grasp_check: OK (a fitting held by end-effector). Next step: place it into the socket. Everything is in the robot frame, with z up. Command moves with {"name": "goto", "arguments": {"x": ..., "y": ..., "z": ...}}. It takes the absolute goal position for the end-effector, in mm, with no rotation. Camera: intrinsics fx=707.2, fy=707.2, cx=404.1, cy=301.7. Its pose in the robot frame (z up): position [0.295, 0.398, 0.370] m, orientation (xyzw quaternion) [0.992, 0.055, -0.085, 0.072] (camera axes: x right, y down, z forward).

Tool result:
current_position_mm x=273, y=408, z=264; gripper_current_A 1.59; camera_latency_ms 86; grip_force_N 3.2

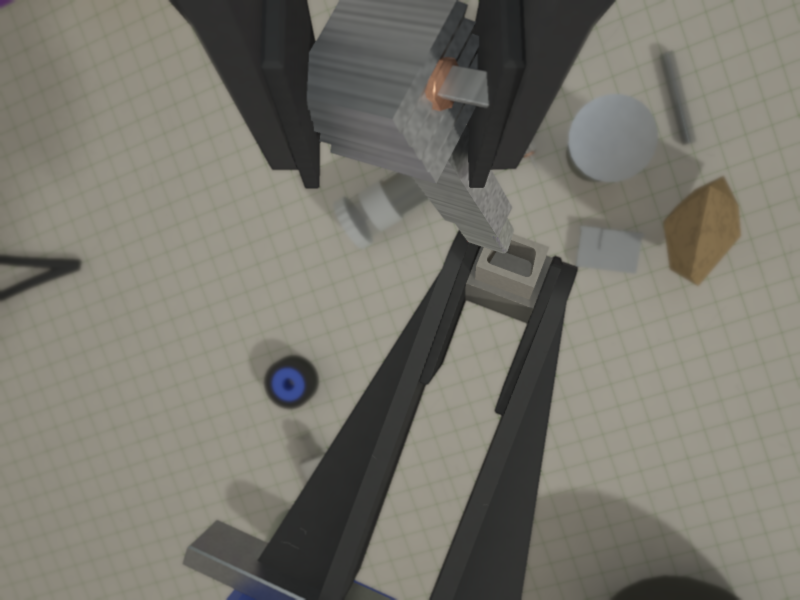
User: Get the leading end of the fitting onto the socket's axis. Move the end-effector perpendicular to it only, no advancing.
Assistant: {"name": "goto", "arguments": {"x": 278, "y": 407, "z": 264}}

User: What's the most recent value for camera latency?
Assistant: 86 ms
